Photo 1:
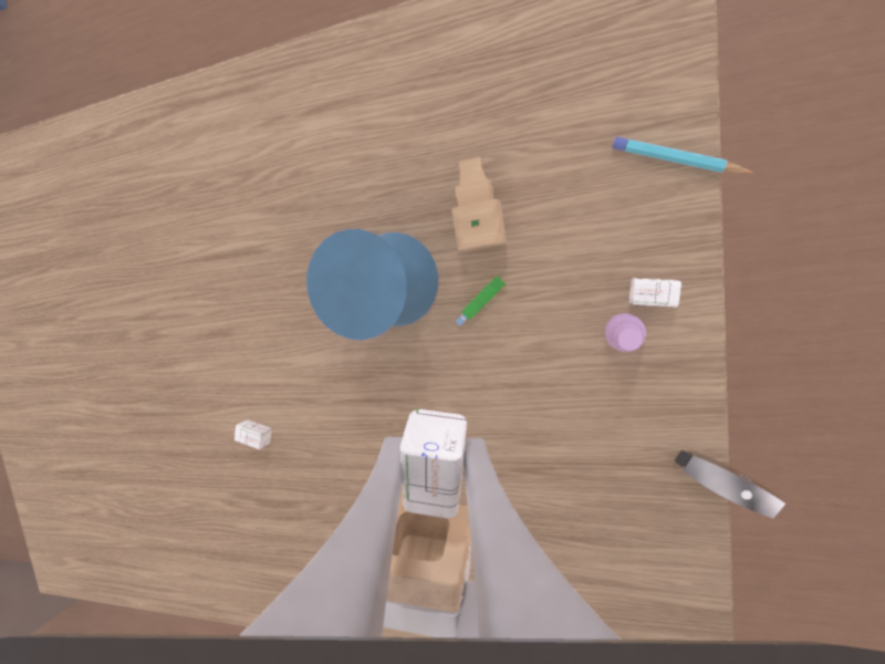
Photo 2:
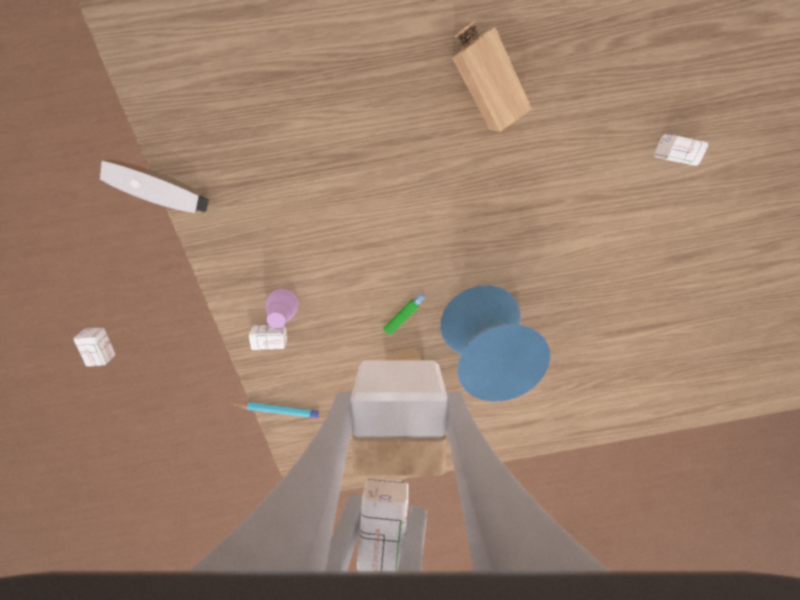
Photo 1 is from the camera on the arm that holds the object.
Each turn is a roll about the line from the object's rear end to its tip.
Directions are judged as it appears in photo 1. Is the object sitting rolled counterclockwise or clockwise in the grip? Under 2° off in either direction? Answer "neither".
Clockwise

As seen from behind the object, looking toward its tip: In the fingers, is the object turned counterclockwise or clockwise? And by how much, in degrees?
9° clockwise

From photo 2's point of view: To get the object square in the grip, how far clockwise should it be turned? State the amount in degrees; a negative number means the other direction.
9
